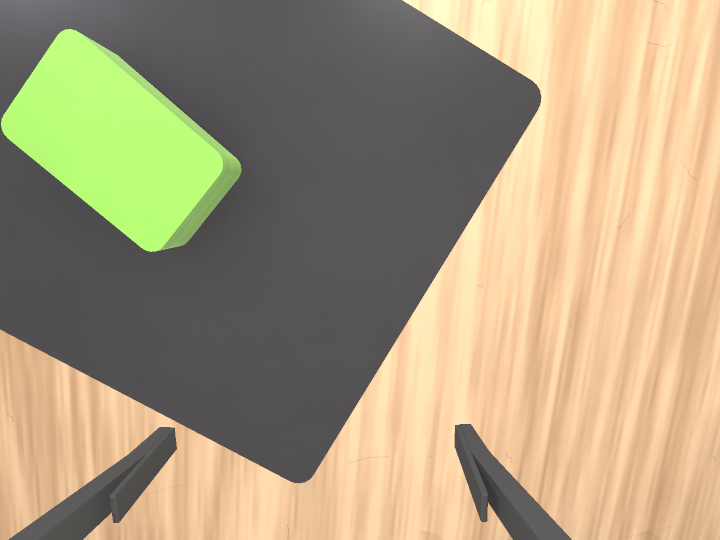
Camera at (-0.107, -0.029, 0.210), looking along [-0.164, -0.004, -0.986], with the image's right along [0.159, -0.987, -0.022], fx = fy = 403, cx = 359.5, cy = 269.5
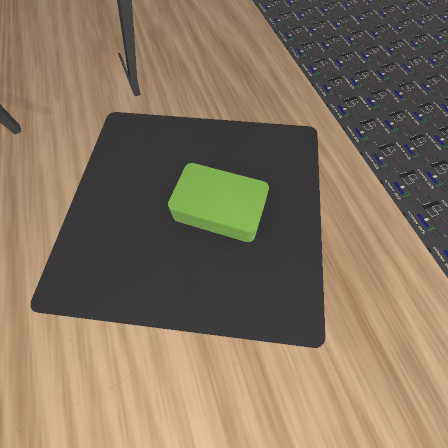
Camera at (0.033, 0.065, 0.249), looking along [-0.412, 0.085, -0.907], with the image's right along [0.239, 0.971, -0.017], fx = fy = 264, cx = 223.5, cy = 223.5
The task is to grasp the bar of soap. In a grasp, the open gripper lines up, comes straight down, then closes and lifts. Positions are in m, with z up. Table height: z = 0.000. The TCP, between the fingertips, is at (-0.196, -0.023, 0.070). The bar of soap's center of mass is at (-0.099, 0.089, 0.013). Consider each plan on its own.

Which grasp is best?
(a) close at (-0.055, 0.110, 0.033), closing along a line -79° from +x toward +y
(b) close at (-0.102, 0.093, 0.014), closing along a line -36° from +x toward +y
(b)

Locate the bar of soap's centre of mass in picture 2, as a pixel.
(219, 201)

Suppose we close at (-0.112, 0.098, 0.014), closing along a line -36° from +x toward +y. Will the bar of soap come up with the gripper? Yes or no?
Yes

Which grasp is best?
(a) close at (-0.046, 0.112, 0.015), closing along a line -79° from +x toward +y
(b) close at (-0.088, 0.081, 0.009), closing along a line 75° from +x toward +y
(b)

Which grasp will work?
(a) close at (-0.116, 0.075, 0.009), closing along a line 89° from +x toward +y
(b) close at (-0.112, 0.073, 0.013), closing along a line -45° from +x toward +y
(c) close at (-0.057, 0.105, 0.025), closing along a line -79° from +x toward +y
(b)

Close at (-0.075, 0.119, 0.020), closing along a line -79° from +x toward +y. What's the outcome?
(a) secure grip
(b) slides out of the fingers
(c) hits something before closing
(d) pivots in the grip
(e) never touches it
b

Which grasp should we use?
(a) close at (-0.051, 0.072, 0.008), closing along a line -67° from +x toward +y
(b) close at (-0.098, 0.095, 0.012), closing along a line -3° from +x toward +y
(b)
